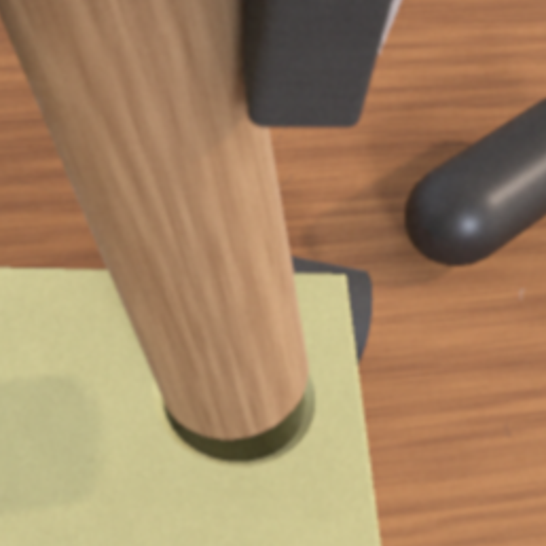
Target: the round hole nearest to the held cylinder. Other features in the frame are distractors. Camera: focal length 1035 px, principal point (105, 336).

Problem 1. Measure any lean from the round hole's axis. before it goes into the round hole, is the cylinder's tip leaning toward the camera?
no
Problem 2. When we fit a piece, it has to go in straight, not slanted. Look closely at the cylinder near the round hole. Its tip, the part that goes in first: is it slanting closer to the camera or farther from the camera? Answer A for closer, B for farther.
B
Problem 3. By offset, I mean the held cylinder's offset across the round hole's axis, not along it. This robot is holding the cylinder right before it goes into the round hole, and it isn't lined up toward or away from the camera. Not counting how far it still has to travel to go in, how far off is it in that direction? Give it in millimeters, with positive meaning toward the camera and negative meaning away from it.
+4.2 mm
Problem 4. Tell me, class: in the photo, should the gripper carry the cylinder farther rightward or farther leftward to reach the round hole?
It should carry it farther rightward.
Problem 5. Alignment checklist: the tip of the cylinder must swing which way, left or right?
left
